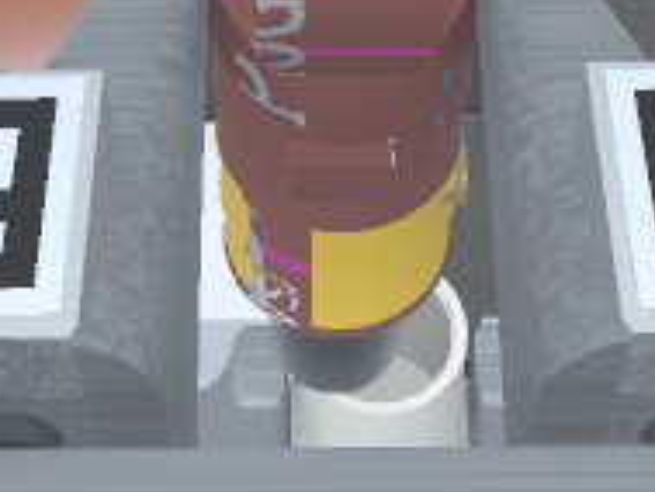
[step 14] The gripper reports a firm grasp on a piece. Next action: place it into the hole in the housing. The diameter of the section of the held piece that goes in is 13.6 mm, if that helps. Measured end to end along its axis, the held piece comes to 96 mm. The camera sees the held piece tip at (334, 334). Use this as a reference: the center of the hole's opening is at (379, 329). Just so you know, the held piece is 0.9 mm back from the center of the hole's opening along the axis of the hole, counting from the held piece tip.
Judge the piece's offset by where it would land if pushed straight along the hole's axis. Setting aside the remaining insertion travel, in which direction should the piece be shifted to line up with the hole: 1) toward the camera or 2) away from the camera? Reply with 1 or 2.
2

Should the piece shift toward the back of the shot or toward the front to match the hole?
Toward the back

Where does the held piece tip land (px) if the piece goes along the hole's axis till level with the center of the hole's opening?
(334, 338)

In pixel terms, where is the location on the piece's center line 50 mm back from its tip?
(340, 57)

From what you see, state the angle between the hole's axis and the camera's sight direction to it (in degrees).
26.1°

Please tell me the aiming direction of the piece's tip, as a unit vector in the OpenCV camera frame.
[0.01, 0.69, 0.73]

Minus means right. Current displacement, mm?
5 mm

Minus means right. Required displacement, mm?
-5 mm

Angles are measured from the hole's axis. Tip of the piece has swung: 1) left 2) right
1

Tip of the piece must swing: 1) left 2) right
2

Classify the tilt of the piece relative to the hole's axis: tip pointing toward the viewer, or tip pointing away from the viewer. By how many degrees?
0.0°

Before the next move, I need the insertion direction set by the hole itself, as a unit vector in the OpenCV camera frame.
[0.04, 0.68, 0.73]

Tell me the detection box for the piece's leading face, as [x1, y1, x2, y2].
[273, 279, 394, 392]
